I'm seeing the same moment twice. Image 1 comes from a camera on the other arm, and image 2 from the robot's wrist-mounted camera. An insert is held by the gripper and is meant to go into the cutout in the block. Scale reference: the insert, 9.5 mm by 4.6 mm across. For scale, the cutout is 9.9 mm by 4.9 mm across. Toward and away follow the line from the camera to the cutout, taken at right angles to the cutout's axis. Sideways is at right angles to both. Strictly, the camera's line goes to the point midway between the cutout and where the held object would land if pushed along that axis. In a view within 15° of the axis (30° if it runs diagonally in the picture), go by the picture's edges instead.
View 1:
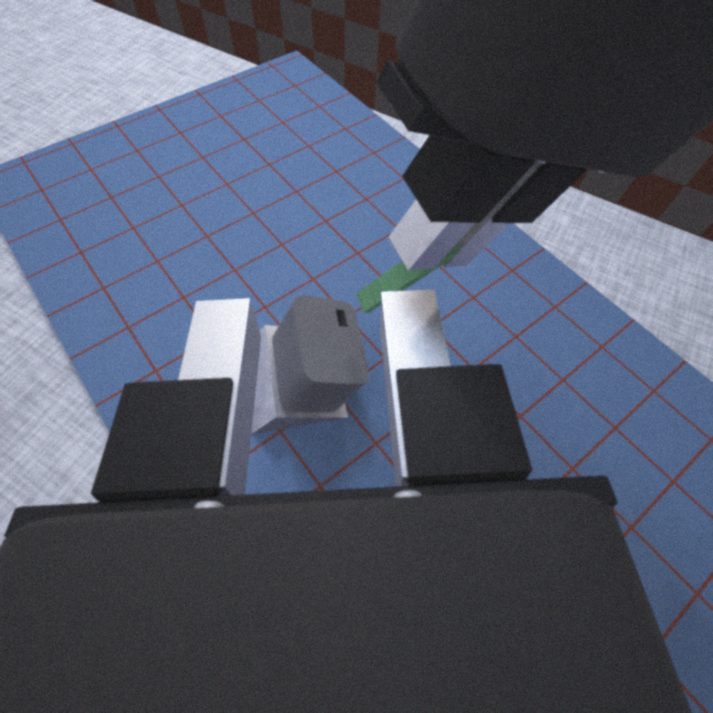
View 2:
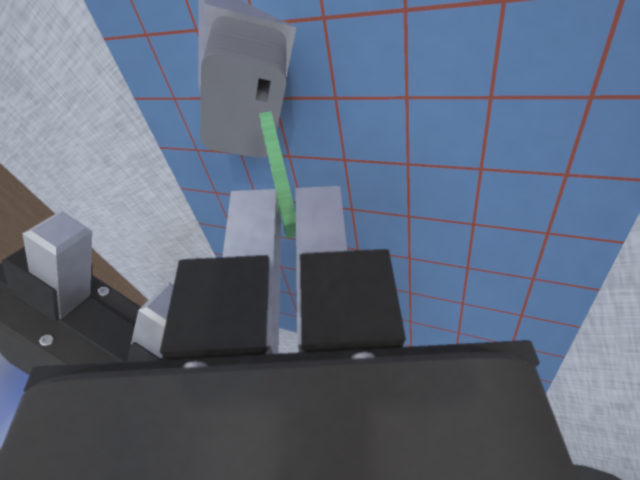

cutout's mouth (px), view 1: (341, 318)
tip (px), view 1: (362, 303)
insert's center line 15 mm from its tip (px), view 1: (385, 287)
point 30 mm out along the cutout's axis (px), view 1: (371, 278)
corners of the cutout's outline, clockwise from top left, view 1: (335, 309), (344, 310), (348, 327), (338, 326)
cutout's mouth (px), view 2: (263, 90)
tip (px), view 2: (266, 121)
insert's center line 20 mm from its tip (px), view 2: (276, 162)
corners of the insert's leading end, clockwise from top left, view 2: (258, 113), (271, 110), (273, 129), (262, 131)
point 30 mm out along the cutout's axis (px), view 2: (259, 138)
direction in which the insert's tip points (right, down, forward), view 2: [-0.23, -0.87, 0.44]
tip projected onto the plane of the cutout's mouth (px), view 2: (268, 97)
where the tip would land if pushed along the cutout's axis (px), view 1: (347, 322)
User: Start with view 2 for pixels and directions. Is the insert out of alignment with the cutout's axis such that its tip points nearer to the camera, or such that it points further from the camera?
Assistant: nearer
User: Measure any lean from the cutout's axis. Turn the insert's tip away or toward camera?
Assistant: away
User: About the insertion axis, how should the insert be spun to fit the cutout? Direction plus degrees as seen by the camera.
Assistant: CW 16°
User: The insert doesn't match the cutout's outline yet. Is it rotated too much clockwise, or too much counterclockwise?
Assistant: It's rotated too much counterclockwise.
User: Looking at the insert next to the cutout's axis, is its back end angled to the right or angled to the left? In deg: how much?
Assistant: 12° right
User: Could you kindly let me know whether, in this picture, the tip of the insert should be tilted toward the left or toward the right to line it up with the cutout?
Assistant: The tip should be tilted toward the right.
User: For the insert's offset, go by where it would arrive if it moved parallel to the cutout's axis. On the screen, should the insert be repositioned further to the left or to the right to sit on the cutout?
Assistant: It should be repositioned further to the left.
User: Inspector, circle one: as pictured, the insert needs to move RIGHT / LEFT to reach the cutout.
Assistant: Left
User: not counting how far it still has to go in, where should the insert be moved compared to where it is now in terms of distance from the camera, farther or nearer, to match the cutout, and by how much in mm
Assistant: nearer, 2.6 mm
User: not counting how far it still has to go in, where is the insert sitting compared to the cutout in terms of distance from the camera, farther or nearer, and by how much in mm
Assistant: farther, 2.6 mm
